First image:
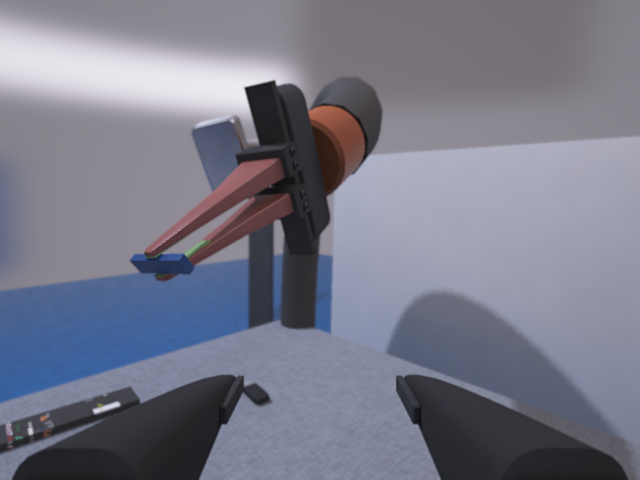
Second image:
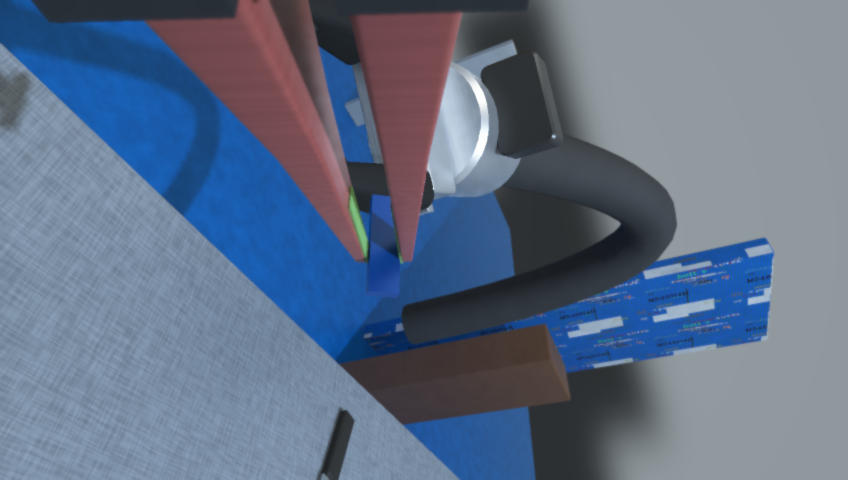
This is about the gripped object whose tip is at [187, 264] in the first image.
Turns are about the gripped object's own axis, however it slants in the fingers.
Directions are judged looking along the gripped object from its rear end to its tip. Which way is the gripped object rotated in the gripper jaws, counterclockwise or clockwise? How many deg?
clockwise, 17°
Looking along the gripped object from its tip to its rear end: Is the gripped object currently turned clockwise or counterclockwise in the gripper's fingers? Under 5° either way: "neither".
counterclockwise
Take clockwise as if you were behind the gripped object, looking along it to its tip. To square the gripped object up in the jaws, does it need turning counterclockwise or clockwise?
counterclockwise
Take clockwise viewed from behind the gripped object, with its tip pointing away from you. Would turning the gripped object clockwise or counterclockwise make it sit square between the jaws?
counterclockwise
